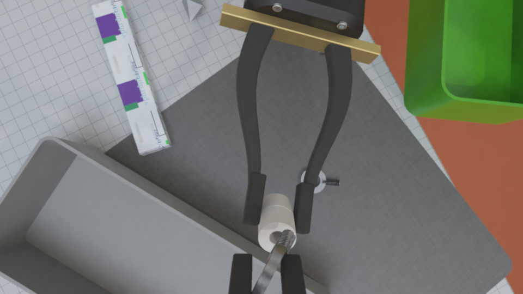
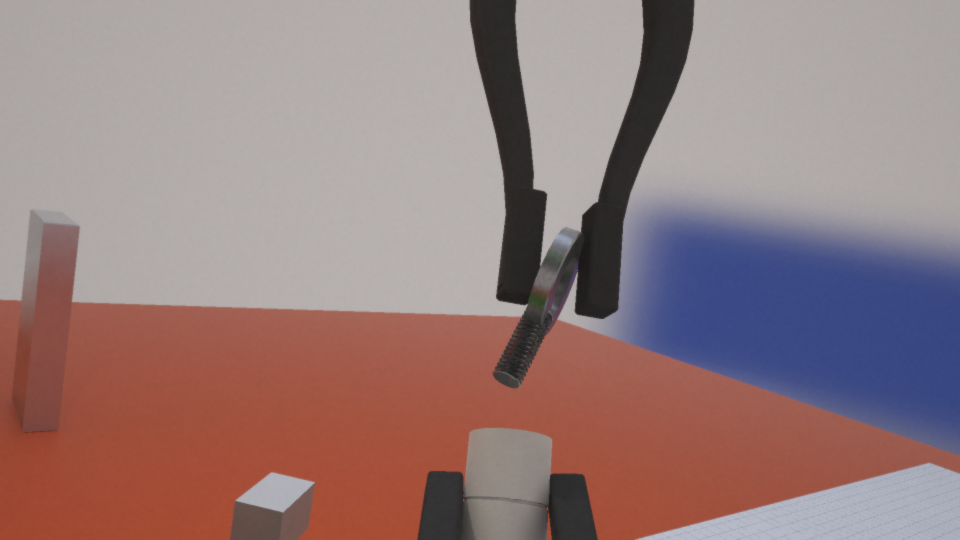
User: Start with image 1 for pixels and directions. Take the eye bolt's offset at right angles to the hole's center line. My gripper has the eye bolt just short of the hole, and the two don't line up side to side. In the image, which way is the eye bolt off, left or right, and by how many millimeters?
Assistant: Right, 4.8 mm
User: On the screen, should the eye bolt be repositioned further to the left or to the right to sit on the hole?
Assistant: It should be repositioned further to the left.
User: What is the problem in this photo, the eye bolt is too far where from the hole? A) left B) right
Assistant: B
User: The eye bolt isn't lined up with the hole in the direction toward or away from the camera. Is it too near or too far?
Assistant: Too near
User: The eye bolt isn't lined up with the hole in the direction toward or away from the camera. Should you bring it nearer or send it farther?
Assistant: Farther
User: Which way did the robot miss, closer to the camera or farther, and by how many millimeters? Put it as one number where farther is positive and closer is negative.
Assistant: -7.7 mm
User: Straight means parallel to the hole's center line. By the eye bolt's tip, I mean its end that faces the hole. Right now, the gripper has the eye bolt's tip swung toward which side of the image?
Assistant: Right
